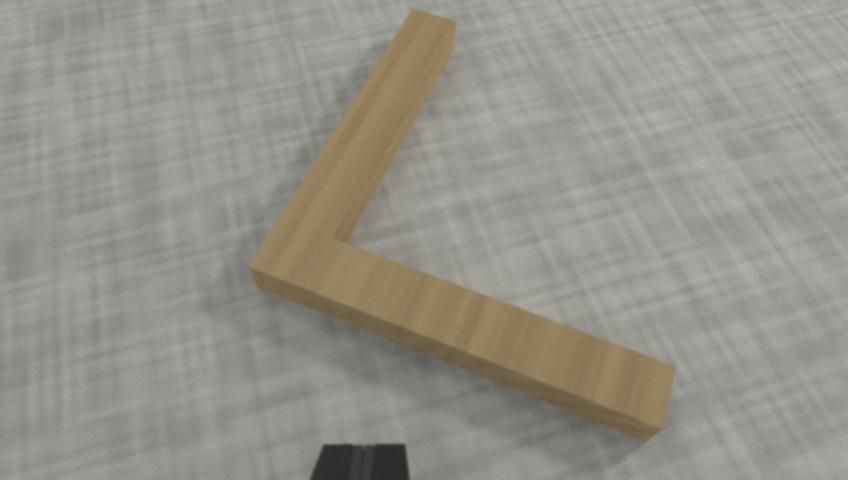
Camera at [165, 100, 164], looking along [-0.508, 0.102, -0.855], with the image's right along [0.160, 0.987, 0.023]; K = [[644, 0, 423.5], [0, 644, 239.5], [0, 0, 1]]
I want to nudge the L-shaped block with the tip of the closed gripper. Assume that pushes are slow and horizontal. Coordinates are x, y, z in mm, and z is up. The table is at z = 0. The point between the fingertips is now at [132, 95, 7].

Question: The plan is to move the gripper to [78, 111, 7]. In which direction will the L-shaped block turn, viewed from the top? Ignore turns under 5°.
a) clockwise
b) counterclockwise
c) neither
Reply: c

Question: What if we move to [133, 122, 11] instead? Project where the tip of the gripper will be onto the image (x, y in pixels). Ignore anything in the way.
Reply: [479, 454]

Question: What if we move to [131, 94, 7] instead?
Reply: [356, 466]
